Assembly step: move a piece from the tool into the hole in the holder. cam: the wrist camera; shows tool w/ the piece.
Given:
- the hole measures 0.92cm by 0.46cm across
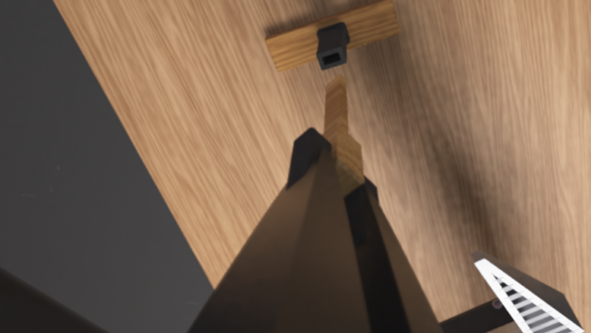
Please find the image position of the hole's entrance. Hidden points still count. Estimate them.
(331, 58)
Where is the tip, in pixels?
(336, 82)
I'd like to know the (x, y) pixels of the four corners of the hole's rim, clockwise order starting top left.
(321, 57), (338, 52), (341, 60), (324, 65)
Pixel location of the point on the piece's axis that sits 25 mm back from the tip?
(336, 105)
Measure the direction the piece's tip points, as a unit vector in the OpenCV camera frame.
[0.00, -0.47, 0.88]
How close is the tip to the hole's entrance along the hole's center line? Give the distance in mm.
32.6 mm
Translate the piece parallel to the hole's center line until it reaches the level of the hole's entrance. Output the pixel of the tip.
(337, 59)
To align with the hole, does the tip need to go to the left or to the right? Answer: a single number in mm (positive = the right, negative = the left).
-3.2
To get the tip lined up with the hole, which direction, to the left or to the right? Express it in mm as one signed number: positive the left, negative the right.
+3.2
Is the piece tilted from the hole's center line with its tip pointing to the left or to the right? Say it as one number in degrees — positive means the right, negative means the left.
-1
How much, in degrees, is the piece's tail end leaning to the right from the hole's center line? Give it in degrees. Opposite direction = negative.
+1
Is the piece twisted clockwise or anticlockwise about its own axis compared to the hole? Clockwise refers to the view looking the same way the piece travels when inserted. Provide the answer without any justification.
anticlockwise
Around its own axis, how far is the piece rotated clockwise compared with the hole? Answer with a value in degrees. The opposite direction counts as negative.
-24
